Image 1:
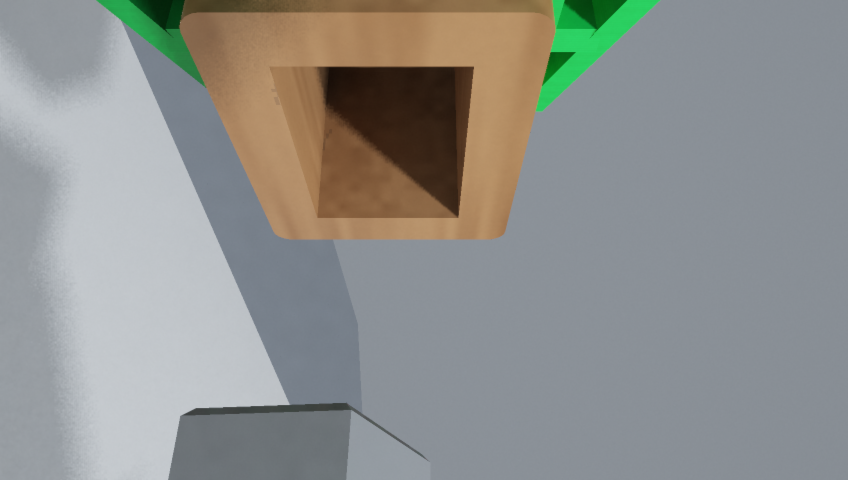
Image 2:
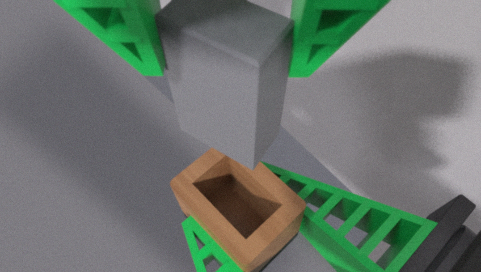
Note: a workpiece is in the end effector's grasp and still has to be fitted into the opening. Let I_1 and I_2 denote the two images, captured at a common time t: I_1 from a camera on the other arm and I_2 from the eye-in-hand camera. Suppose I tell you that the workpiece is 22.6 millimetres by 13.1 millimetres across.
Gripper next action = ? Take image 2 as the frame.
Tilt the workpiece's tail end 2° left, pivoting on its tip. Turn it 14° clockwise, as seen from its tail end. Shift the workpiece 7.1 mm closer to the camera. Then slide it straight in.

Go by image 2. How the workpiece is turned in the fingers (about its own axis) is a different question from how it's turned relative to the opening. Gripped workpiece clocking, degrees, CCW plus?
-32°

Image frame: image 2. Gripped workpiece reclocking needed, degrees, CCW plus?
+32°
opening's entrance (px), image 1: (381, 156)
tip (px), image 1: (324, 434)
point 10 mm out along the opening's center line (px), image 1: (378, 253)
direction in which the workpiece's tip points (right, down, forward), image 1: [0.02, -0.89, 0.46]
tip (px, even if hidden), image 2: (229, 132)
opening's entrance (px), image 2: (236, 193)
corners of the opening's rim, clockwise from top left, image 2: (191, 183), (227, 153), (282, 204), (245, 239)
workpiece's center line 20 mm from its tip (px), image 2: (227, 85)
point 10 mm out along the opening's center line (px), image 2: (234, 179)
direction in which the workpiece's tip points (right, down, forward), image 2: [0.00, 0.53, 0.85]
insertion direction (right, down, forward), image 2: [0.04, 0.53, 0.85]
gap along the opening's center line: 24.4 mm
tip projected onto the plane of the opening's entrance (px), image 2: (234, 173)
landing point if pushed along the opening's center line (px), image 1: (340, 185)

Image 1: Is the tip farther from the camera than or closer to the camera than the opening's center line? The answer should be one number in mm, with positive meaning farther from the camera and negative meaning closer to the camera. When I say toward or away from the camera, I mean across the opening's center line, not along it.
6.0
